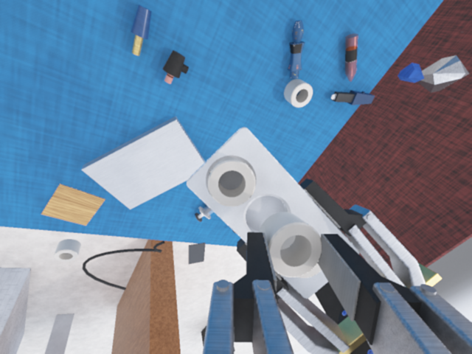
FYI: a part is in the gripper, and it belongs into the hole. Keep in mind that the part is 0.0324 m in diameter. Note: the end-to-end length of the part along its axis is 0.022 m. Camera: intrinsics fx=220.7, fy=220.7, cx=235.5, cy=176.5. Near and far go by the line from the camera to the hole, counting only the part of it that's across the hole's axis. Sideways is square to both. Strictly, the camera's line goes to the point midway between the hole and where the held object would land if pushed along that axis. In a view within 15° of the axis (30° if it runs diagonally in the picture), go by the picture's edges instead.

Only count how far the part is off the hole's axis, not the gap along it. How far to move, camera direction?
5.8 mm toward the camera.
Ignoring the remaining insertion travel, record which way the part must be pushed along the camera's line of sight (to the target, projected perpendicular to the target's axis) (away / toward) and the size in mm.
Toward, 5.8 mm
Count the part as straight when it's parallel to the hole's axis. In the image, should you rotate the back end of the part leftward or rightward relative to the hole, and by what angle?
Leftward, 6.1°
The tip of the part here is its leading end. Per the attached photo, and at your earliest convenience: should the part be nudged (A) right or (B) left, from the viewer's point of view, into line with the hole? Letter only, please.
B
